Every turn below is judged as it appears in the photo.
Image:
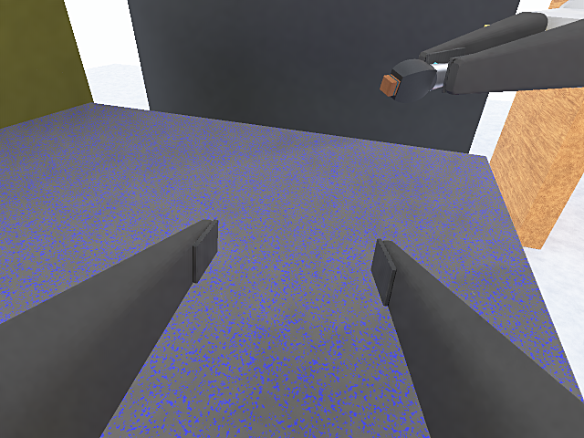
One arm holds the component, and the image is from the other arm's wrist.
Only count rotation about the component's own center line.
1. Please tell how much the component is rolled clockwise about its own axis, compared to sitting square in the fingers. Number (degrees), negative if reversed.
15
